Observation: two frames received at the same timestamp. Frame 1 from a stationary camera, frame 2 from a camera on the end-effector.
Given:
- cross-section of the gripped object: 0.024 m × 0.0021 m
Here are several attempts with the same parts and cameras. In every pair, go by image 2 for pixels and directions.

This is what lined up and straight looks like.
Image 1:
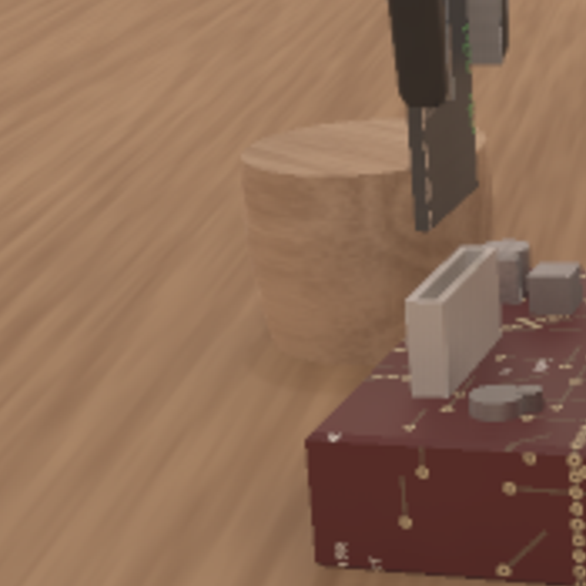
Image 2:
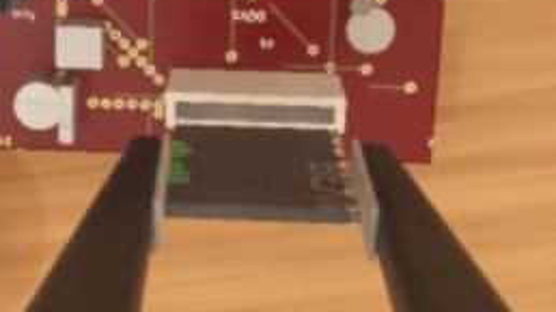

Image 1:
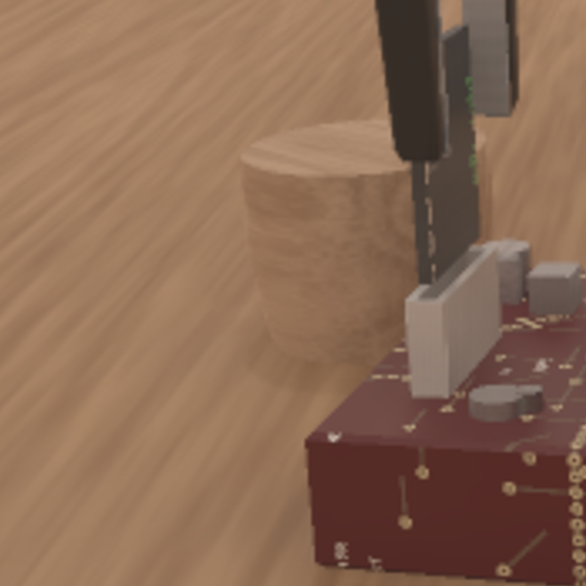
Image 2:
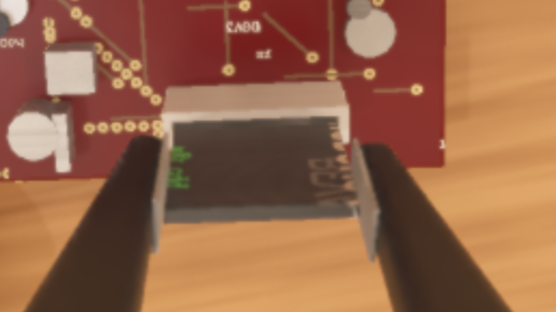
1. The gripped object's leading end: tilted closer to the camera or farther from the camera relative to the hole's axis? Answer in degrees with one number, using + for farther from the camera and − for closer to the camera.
0
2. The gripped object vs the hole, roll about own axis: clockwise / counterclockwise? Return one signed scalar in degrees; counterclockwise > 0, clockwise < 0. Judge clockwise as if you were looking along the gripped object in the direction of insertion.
0
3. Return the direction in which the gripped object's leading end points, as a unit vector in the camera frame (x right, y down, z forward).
[0.06, -0.29, 0.96]

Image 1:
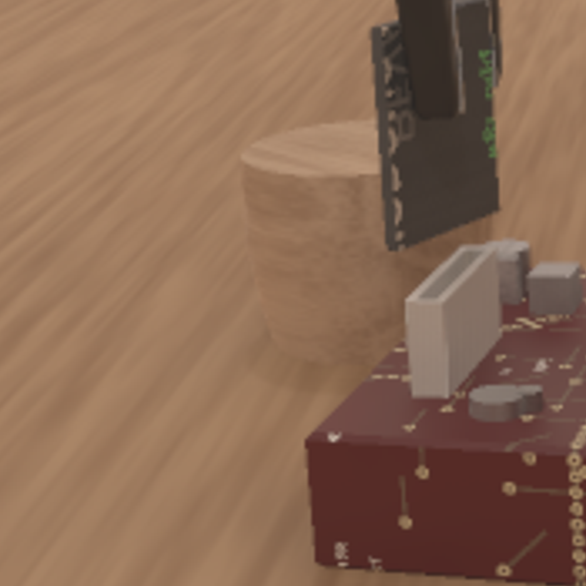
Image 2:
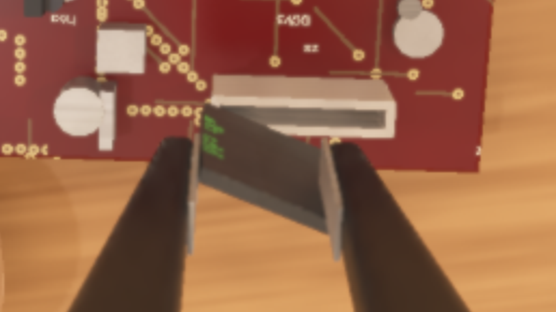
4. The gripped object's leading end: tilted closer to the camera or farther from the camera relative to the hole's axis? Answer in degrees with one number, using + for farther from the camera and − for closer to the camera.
0
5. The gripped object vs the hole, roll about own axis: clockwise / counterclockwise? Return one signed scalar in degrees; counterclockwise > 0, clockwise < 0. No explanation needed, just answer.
-21
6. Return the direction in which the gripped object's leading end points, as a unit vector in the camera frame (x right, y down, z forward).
[0.05, -0.25, 0.97]

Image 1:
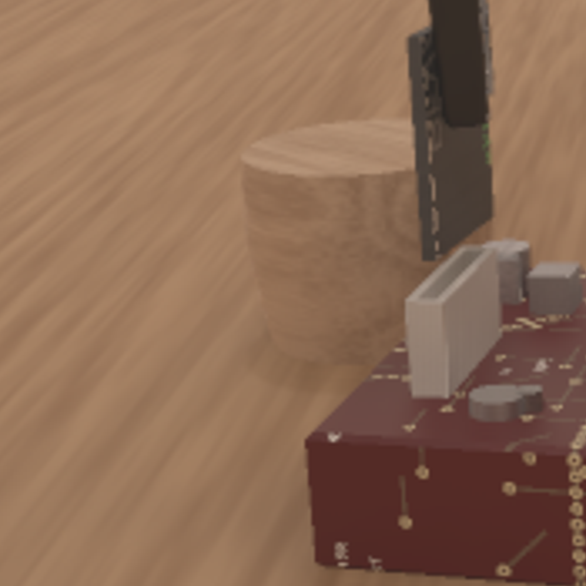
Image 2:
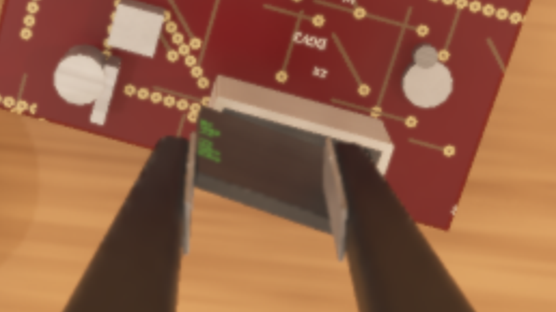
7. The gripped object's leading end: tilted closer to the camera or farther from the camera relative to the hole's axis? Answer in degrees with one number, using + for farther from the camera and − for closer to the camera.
0
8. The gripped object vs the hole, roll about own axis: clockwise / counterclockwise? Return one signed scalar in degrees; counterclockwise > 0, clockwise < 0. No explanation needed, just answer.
-4
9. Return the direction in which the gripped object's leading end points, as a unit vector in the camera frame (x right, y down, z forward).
[0.05, -0.25, 0.97]

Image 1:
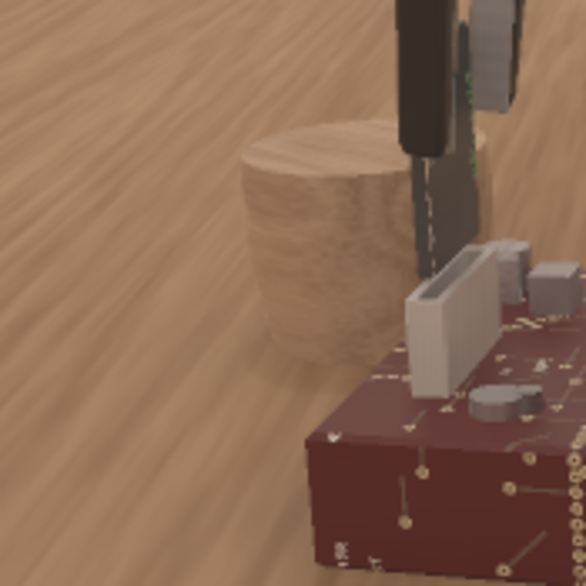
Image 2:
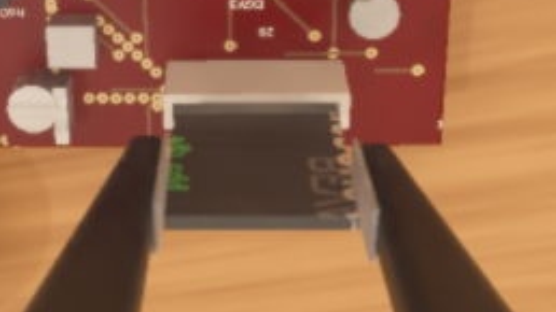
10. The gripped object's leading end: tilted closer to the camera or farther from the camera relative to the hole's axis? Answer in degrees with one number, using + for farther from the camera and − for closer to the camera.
0
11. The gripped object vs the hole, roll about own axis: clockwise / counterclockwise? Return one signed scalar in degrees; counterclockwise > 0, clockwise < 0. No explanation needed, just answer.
0
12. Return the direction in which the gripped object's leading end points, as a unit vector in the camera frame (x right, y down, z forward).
[0.06, -0.39, 0.92]
